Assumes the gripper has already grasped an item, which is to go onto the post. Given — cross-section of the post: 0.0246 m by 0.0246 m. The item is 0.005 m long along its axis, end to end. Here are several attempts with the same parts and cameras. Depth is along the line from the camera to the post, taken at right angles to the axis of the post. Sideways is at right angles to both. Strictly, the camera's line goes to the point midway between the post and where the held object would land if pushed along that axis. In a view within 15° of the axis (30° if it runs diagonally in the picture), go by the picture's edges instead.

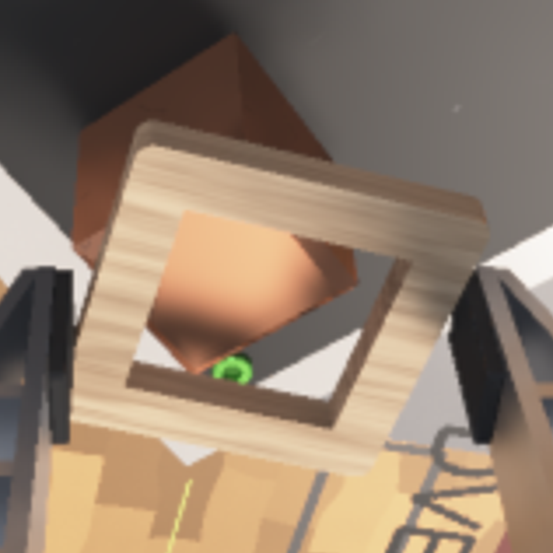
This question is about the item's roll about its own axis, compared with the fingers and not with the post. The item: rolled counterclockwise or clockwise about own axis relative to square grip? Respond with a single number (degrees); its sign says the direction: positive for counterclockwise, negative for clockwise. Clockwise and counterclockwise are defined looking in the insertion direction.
-15
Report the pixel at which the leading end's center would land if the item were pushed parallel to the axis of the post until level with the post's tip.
[257, 264]
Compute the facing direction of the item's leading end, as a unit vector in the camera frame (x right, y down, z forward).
[0.00, -0.64, 0.77]

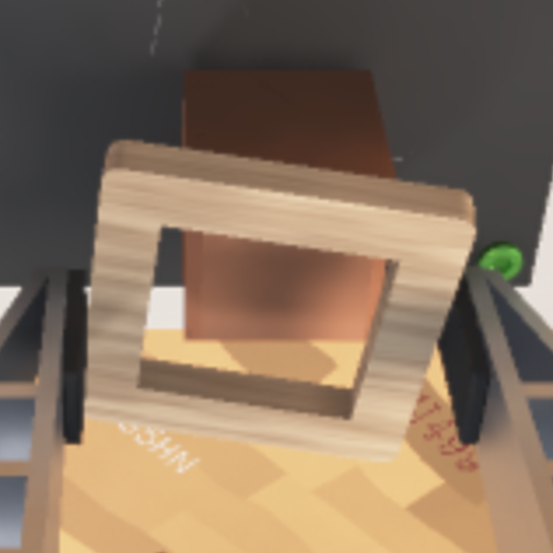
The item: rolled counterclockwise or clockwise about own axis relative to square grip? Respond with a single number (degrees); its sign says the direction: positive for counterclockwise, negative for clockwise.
-6
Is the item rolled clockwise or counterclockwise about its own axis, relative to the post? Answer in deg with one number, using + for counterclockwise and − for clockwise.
-6
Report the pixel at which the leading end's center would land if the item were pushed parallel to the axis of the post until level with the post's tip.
[258, 237]
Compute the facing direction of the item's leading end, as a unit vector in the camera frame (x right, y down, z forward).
[0.10, -0.71, 0.70]

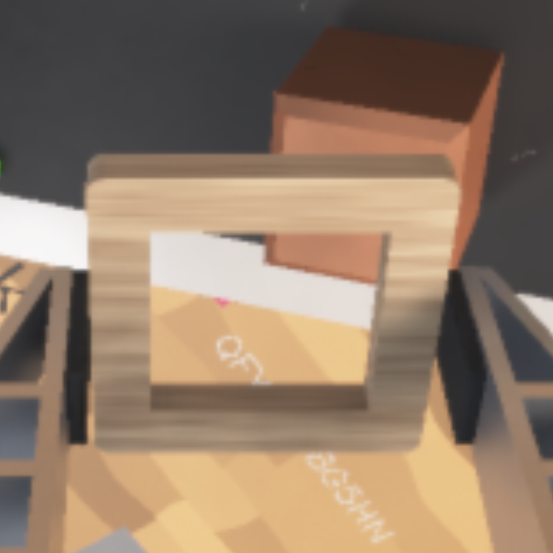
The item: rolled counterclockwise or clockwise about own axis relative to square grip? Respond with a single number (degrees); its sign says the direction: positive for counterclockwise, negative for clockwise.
0
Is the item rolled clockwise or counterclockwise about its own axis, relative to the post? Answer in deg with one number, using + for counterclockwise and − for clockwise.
0
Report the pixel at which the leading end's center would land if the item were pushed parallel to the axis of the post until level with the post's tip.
[322, 199]
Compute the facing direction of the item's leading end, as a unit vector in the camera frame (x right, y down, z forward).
[0.00, -0.64, 0.77]

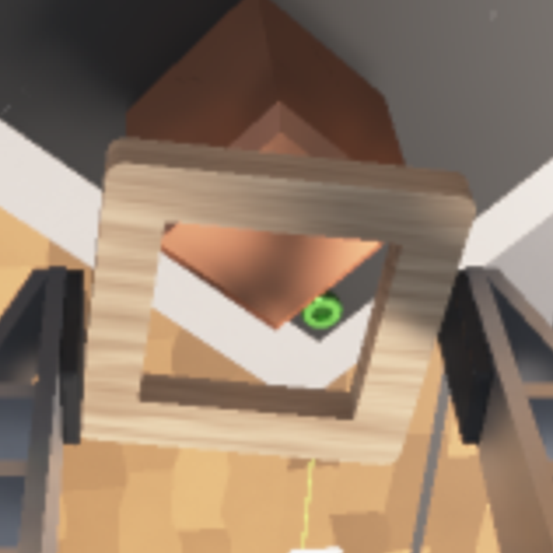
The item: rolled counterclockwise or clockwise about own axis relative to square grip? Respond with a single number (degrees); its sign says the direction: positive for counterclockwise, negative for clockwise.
-7
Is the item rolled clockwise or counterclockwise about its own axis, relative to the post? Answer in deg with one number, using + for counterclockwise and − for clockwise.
36
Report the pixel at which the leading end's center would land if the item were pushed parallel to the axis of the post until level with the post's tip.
[251, 234]
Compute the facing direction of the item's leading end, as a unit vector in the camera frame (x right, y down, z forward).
[0.00, -0.64, 0.77]

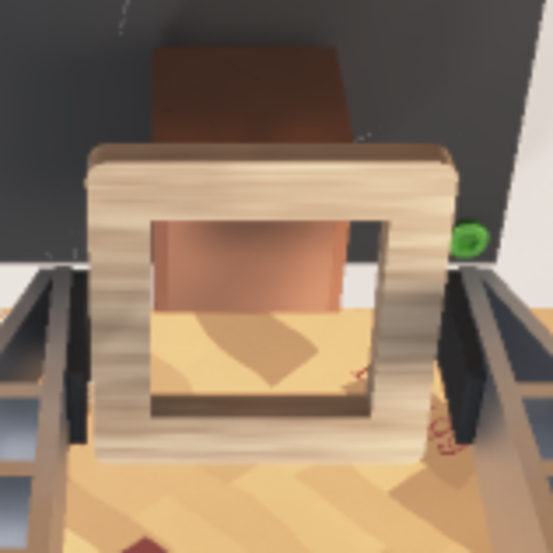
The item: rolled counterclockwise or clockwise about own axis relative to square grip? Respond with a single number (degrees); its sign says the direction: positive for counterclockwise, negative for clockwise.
0
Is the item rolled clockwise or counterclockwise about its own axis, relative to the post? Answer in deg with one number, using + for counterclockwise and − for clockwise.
0
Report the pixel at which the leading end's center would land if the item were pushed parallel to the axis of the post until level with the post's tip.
[254, 215]
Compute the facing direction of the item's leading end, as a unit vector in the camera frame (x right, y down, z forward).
[0.00, -0.53, 0.85]

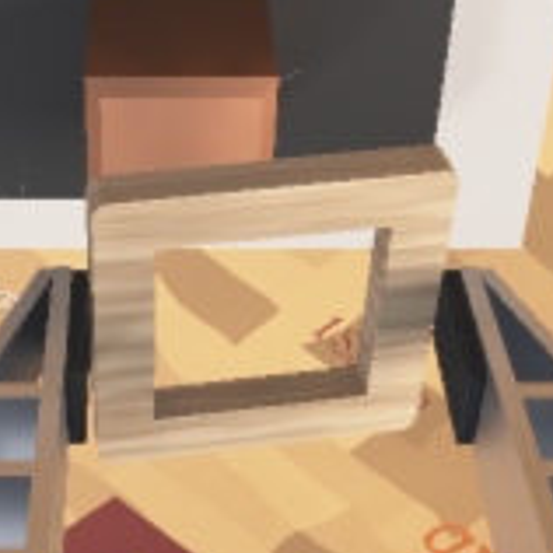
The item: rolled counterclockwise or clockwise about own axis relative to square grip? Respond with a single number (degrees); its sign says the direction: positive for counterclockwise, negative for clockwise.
0
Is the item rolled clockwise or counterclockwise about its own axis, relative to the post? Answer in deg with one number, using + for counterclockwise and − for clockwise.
0
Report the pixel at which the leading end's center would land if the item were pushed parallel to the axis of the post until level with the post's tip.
[244, 149]
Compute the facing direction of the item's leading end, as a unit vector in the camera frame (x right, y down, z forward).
[-0.16, -0.68, 0.71]

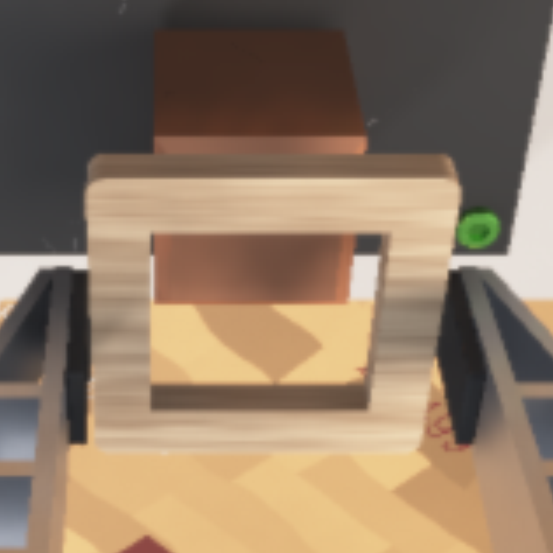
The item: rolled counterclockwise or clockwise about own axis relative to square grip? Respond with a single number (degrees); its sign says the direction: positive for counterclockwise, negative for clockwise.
0
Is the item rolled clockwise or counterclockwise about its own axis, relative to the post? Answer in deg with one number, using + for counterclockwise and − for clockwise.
0
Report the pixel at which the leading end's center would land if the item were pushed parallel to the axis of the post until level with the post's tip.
[256, 233]
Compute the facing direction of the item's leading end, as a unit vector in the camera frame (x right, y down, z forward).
[0.00, -0.64, 0.77]

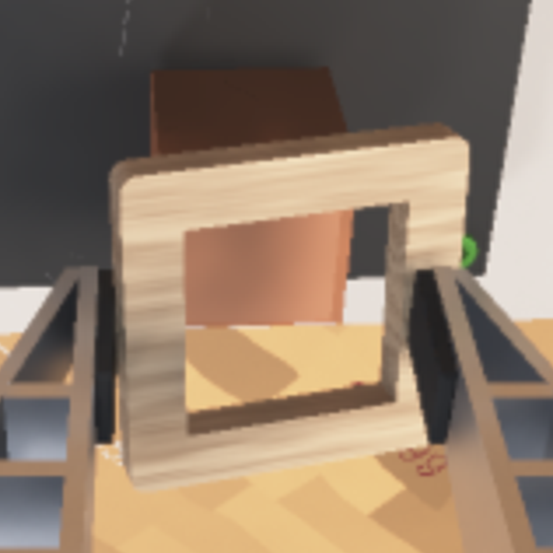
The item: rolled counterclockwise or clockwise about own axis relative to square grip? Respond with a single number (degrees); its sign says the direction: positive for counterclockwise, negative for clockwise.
1
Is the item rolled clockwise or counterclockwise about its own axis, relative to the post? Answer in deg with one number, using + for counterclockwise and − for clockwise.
0
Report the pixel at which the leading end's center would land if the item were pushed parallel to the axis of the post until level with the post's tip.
[262, 204]
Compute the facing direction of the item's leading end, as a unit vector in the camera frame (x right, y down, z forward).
[-0.25, -0.46, 0.85]
